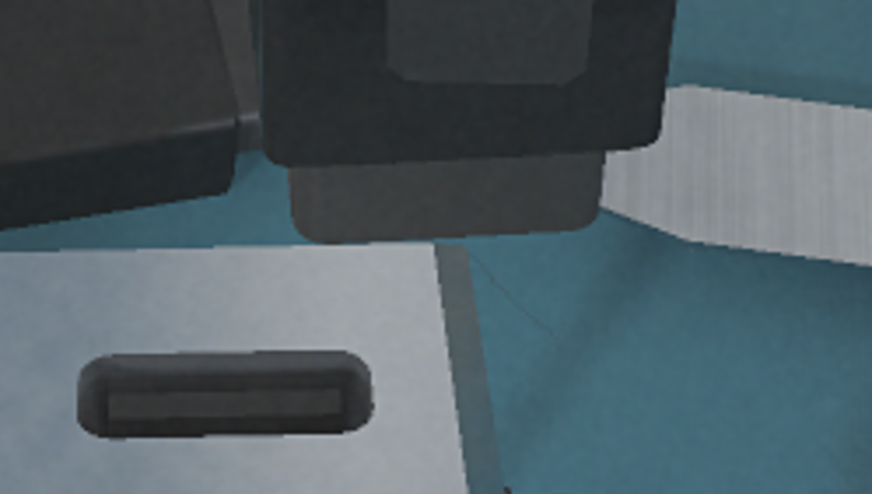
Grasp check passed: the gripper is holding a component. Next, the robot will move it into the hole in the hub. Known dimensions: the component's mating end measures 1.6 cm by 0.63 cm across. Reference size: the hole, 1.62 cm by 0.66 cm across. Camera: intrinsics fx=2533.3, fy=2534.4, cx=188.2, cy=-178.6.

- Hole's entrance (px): (224, 393)
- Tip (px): (442, 195)
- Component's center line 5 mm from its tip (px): (446, 128)
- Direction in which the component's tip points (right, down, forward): [0.03, 0.78, 0.62]
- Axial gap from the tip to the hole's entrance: 14 mm
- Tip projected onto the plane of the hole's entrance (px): (435, 389)
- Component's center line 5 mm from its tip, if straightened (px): (445, 119)
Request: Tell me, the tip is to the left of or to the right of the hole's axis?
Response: Right
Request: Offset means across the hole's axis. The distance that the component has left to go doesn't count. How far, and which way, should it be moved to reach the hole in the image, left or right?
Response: 12 mm left
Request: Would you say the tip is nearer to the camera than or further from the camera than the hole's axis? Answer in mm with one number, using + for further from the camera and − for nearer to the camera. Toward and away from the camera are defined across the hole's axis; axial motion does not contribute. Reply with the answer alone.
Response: 1
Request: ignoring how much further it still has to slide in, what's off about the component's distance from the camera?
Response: it's too far
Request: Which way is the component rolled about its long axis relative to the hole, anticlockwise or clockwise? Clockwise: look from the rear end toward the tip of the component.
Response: Anticlockwise
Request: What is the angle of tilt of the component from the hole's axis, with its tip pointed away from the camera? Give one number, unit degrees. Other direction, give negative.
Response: 8
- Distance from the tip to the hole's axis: 12 mm
